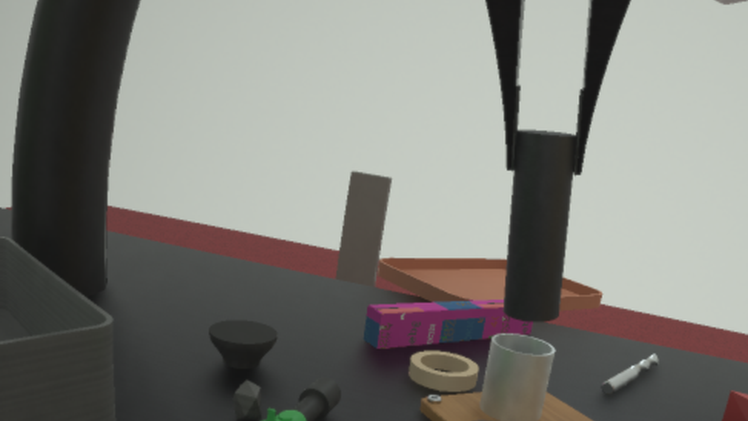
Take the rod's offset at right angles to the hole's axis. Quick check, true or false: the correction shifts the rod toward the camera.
True
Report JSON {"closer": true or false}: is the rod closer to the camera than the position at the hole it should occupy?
{"closer": false}
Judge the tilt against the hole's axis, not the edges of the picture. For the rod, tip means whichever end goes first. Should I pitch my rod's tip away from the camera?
No.
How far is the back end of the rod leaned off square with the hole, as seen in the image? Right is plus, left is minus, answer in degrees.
-6°
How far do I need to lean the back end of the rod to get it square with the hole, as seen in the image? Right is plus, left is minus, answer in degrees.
6°
